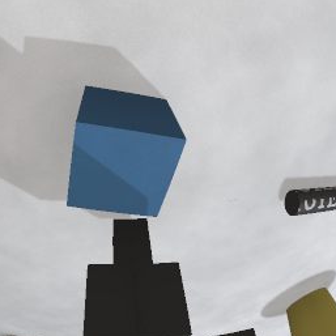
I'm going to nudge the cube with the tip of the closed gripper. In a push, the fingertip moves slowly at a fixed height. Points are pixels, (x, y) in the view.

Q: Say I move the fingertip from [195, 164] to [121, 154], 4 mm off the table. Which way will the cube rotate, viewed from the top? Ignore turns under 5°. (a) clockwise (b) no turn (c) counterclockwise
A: a
